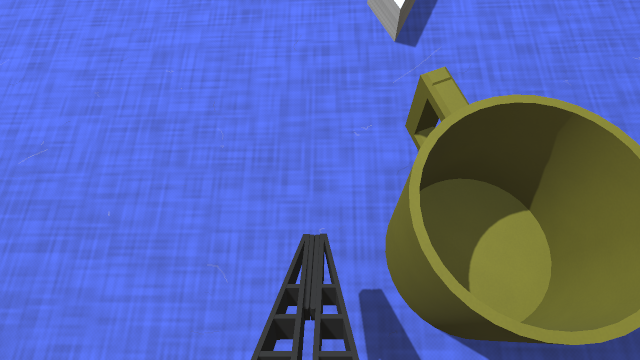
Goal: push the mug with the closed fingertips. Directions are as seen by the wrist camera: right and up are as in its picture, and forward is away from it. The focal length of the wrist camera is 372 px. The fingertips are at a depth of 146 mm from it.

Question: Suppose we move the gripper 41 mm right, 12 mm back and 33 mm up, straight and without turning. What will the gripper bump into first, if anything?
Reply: The mug
